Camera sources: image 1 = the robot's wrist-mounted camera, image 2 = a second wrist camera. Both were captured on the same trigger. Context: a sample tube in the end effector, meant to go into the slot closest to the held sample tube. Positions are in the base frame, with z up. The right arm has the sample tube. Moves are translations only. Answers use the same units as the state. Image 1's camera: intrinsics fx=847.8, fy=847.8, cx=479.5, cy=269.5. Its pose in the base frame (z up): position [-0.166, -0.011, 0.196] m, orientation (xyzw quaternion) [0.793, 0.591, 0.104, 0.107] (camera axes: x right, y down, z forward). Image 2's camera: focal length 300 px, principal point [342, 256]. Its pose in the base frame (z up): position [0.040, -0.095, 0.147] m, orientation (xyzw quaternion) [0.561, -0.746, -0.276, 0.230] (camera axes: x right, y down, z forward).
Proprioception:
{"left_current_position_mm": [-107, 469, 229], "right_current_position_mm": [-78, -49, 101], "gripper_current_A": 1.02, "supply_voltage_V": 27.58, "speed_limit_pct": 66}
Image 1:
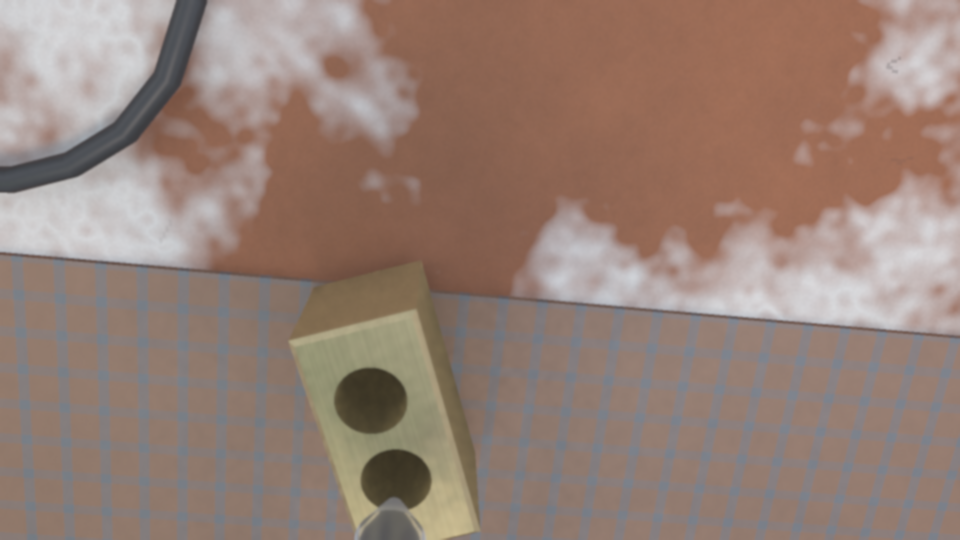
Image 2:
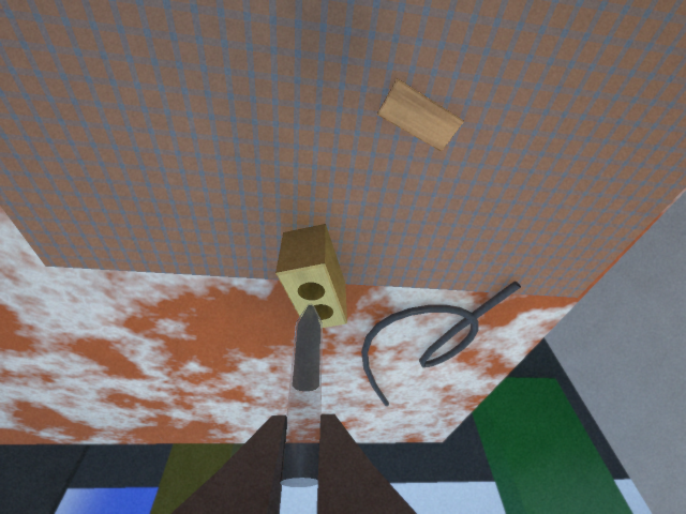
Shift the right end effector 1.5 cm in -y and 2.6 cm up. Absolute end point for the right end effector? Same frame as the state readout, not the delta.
[-78, -64, 127]
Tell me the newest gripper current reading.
1.02 A
